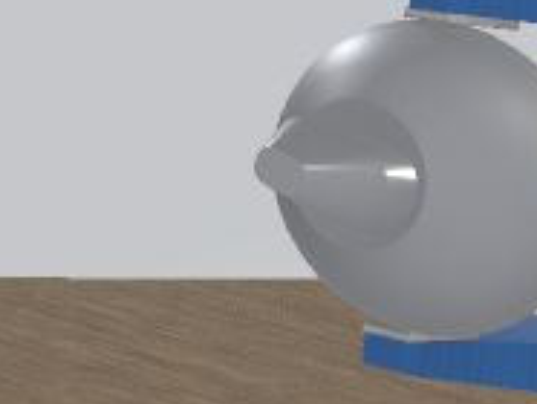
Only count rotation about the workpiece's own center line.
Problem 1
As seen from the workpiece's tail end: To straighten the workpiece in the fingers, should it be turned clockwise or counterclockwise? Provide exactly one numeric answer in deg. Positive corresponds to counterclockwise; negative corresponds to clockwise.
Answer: -15
